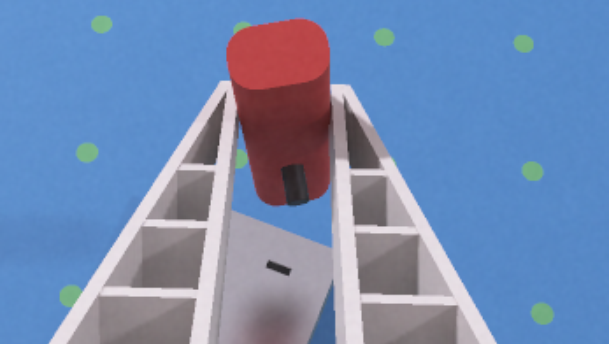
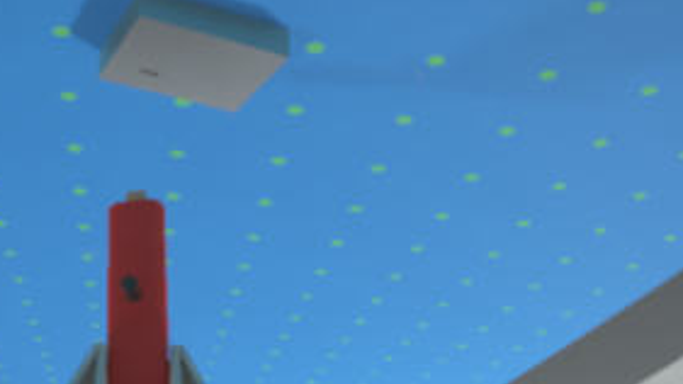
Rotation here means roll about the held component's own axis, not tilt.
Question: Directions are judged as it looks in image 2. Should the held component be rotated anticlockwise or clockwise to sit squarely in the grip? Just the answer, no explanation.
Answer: Clockwise
